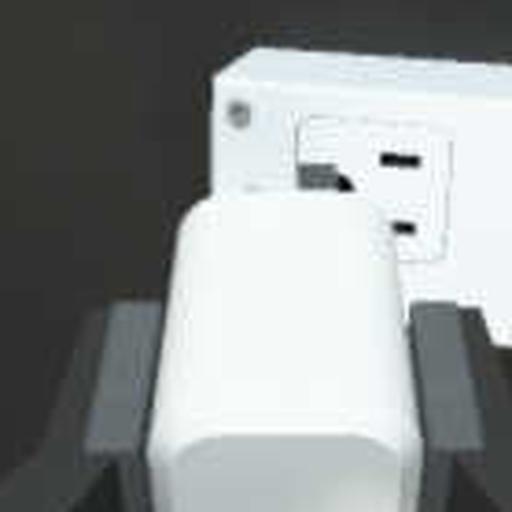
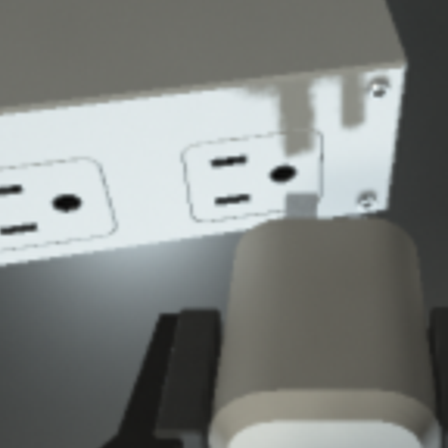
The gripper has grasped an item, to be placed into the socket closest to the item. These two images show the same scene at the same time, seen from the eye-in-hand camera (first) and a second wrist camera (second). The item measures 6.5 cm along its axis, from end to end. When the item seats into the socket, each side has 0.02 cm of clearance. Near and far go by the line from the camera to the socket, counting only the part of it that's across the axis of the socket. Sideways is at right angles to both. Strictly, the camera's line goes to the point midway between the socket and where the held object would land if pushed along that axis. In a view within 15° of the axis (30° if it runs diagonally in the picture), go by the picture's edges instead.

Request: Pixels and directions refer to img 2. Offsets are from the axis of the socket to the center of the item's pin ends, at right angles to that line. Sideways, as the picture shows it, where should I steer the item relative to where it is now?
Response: Further left

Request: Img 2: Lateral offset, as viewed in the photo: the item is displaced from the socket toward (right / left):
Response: Right

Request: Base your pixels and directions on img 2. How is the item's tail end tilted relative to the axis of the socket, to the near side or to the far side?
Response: near side

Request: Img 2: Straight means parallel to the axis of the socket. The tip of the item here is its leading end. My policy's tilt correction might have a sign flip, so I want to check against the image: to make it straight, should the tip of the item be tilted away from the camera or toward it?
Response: The tip should be tilted toward the camera.

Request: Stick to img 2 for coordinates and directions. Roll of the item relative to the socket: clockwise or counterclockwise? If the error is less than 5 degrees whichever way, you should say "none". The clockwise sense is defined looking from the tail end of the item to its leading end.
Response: none

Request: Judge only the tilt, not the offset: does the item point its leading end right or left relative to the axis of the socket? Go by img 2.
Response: right

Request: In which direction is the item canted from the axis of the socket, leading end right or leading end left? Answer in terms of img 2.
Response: right

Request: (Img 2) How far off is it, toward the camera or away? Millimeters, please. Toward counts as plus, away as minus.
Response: -3 mm

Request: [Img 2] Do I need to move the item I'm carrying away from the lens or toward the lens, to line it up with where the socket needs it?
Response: I need to move it toward the lens.
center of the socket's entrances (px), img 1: (370, 191)
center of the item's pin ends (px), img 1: (287, 196)
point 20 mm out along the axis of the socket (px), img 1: (354, 227)
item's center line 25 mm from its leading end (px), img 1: (287, 291)
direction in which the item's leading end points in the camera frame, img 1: [-0.01, -0.56, 0.83]
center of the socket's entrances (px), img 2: (255, 177)
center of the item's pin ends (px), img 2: (327, 220)
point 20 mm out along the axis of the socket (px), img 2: (270, 256)
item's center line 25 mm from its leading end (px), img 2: (326, 301)
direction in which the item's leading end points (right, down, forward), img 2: [-0.01, -0.56, 0.83]
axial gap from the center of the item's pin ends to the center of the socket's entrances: 12 mm
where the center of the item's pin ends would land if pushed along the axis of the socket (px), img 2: (315, 174)
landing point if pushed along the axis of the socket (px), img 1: (301, 176)
